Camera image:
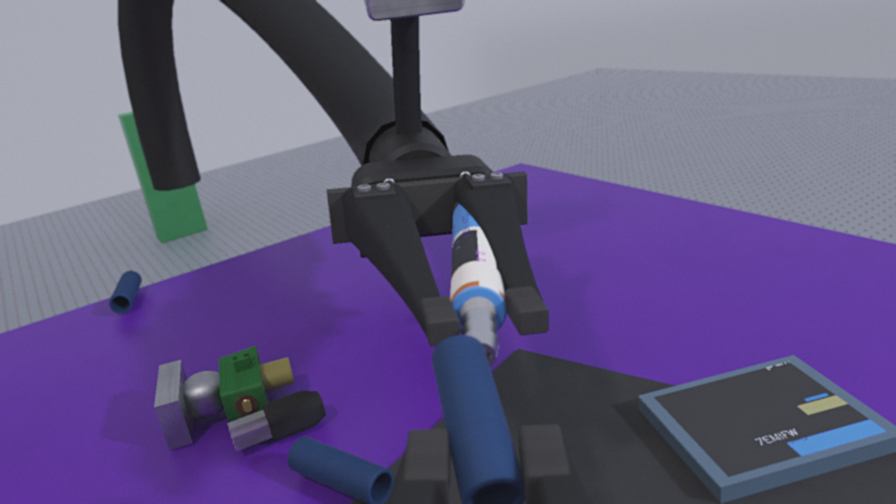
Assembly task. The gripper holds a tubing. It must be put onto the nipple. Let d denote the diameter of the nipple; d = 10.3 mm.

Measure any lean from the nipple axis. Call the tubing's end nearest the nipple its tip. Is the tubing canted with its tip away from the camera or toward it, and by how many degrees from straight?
Tip toward the camera, 16°
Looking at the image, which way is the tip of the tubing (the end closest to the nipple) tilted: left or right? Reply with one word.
left
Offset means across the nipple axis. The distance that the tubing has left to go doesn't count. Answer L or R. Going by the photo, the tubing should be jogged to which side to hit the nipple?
R
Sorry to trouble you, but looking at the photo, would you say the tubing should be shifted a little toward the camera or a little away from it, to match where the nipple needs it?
away
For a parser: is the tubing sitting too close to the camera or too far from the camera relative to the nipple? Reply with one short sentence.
It is too close to the camera.
